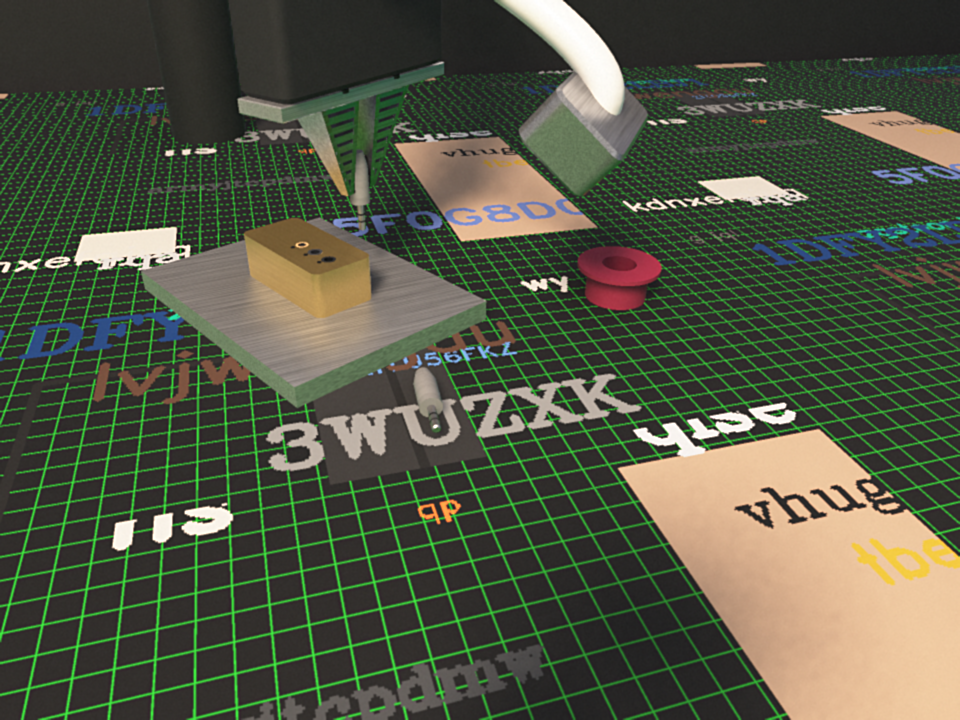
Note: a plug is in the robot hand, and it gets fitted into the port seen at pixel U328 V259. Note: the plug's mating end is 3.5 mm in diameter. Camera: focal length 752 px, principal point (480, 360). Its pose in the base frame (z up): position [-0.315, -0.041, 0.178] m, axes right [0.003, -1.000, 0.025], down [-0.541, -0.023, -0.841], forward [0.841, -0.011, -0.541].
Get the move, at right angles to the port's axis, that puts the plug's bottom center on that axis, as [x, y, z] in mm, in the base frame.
[-30.3, 11.2, 0.0]

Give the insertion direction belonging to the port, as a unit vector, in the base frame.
[0.00, 0.00, -1.00]

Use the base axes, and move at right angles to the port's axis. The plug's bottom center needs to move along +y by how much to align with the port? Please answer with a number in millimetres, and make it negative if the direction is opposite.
11.2

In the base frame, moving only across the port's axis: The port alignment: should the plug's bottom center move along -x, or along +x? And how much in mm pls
30.3 mm -x

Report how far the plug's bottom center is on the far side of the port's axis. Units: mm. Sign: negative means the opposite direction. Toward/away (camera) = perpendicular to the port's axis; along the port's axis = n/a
27.7

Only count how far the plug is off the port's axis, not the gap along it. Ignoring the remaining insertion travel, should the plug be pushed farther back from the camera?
No.

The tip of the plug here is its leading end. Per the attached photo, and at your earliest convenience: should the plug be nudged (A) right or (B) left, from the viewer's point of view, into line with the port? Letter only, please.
B

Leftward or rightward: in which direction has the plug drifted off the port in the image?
Rightward
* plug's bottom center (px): (362, 229)
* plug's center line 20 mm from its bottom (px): (359, 189)
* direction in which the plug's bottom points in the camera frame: [-0.01, 0.84, 0.55]
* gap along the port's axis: 1.9 mm
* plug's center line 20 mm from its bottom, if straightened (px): (359, 189)
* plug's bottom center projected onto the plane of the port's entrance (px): (362, 233)
